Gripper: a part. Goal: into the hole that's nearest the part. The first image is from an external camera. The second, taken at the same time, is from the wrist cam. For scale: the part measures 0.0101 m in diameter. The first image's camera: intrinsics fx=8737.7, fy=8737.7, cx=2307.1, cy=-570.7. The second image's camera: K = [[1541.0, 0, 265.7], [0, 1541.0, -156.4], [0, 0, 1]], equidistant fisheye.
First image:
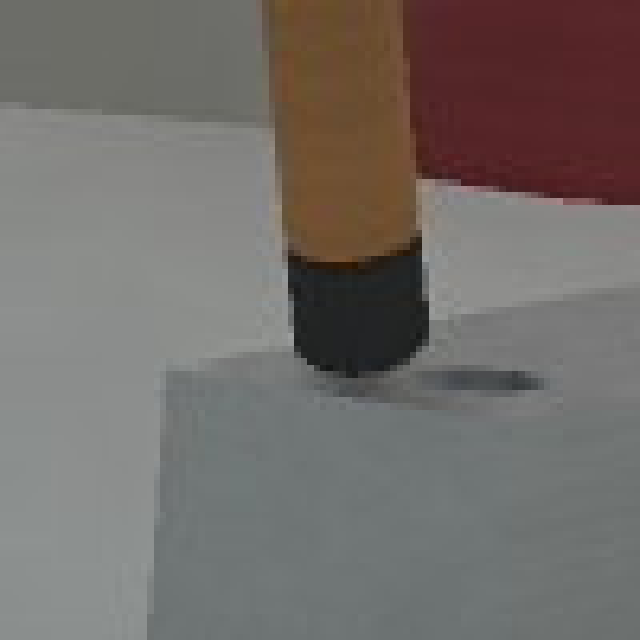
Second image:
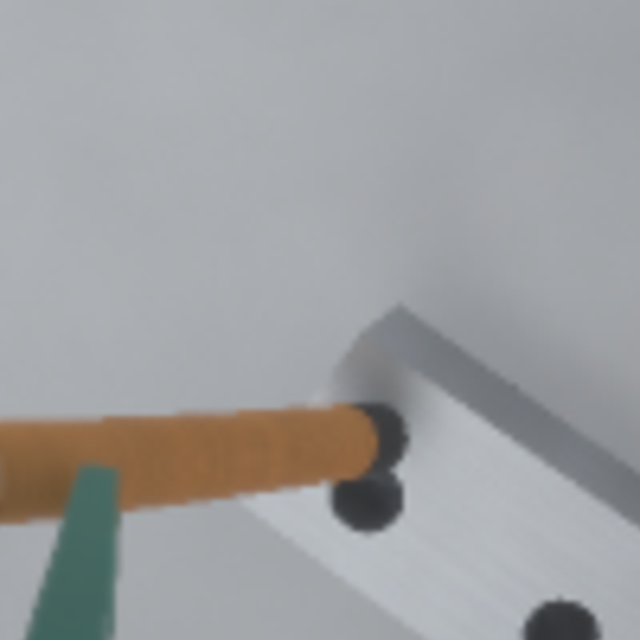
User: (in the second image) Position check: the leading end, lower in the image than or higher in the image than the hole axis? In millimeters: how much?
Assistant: higher, 9 mm

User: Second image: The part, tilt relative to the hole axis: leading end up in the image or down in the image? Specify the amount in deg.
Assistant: down, 9°

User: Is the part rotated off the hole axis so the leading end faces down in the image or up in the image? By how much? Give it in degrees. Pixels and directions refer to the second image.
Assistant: down, 9°

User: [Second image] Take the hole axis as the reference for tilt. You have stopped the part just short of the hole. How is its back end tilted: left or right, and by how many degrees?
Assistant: Left, 16°

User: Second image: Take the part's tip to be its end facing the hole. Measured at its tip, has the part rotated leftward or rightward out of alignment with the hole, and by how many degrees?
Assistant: Rightward, 16°

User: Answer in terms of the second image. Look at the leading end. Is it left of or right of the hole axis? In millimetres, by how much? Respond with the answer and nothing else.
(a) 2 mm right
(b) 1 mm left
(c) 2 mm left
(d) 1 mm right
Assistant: a

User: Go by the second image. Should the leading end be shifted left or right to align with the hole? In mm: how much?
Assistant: left, 2 mm
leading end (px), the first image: (363, 352)
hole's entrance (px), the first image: (482, 380)
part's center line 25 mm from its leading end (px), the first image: (334, 50)
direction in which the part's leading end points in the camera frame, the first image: [0.01, 0.94, 0.34]
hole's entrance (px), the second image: (366, 497)
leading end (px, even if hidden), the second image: (378, 438)
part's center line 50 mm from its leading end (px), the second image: (159, 461)
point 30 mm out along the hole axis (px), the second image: (311, 562)
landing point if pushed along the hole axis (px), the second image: (380, 435)
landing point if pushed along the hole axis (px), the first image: (362, 371)

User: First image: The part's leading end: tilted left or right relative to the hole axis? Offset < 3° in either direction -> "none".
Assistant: right

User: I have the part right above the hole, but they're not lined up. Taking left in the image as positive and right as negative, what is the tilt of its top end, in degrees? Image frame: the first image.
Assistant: 8°
